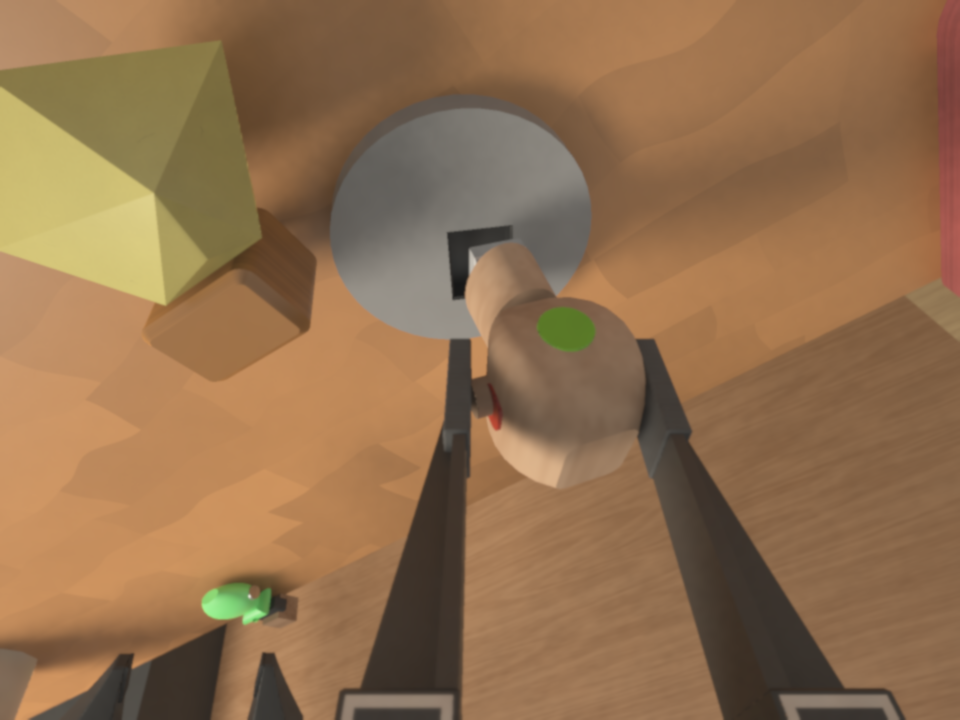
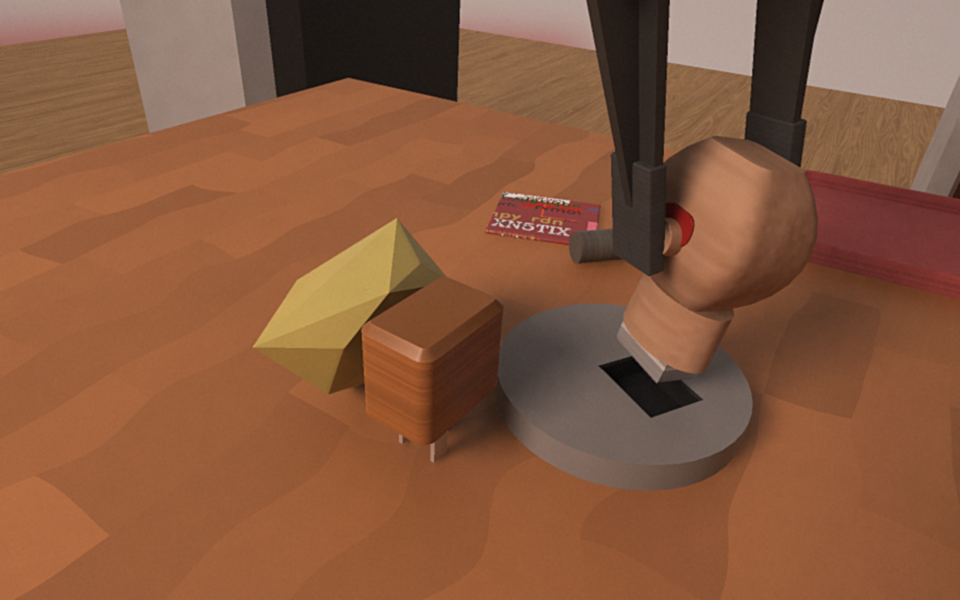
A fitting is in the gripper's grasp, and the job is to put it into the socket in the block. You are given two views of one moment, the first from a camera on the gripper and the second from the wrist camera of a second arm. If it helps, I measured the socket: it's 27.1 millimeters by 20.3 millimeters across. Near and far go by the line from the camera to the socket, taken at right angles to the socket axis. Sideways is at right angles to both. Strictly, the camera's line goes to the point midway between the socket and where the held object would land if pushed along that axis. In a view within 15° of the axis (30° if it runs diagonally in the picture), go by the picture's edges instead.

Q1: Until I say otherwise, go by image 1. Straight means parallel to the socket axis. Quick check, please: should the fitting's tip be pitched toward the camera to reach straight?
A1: No
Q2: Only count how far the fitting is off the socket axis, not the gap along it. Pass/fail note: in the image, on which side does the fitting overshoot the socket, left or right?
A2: Right
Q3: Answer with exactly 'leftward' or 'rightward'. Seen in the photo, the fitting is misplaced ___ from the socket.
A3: rightward
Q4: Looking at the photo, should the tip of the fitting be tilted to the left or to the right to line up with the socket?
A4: To the right.
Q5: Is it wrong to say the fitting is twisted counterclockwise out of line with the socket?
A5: Yes
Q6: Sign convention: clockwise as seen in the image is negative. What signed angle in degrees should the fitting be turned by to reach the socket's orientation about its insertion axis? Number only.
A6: 1.8
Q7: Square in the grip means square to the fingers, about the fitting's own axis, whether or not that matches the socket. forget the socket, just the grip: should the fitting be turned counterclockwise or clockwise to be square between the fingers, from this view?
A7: counterclockwise
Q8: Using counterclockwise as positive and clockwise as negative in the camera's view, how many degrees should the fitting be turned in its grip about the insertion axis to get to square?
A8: +1.7°
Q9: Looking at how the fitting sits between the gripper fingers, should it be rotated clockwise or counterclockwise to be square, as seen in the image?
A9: Counterclockwise
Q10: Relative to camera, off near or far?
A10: Near
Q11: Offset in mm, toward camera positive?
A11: 2.1 mm
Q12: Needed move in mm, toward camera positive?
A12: -2.1 mm
